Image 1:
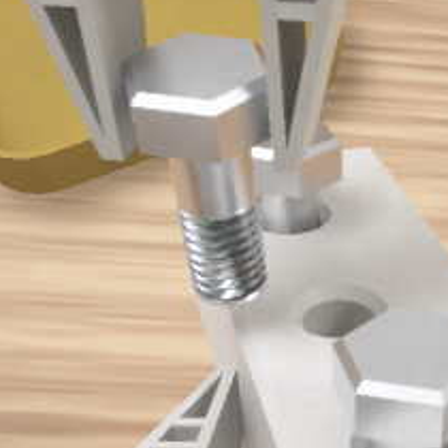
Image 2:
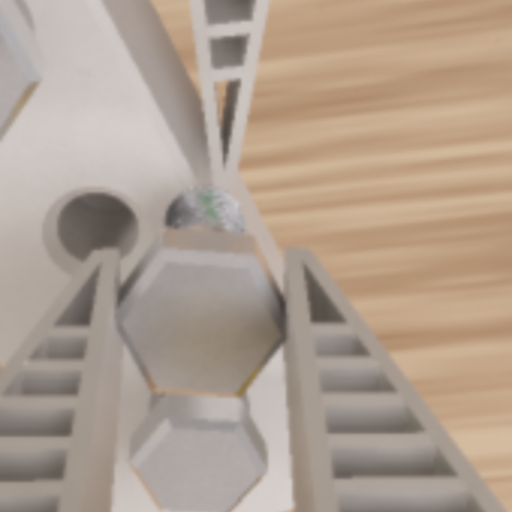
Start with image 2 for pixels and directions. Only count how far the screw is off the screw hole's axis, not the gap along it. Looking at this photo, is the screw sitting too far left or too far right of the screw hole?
It's sitting too far right.
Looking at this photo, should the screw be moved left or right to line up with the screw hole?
It should be moved left.
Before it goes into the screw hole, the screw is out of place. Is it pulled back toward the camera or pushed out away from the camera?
Pulled back
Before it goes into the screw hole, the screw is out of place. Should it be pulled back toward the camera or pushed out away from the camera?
Pushed out
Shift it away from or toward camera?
Away
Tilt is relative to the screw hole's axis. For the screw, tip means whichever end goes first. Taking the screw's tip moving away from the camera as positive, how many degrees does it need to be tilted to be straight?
-9°
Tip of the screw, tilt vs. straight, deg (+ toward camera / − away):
-9°
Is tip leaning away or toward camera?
away
